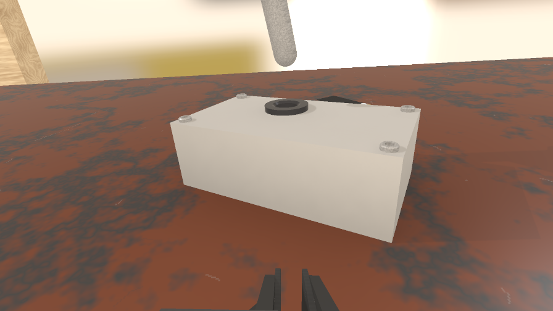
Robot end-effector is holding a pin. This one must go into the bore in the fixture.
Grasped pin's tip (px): [287, 65]
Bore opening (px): [286, 103]
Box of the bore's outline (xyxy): [274, 100, 298, 107]
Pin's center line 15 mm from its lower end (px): [281, 35]
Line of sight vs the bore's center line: 75 degrees
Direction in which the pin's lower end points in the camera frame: [0.23, 0.84, 0.49]
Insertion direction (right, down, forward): [0.06, 0.91, 0.42]
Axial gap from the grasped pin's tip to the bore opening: 19.8 mm
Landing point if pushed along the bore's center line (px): [289, 103]
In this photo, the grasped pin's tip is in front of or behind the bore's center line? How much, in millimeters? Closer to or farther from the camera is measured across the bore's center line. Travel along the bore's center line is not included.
0.8 mm behind
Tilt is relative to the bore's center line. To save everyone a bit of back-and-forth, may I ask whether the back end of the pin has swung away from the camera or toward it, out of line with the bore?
Toward
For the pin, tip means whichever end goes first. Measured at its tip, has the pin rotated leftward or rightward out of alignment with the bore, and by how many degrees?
Rightward, 10°
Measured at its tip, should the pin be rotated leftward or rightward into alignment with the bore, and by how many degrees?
Leftward, 10°
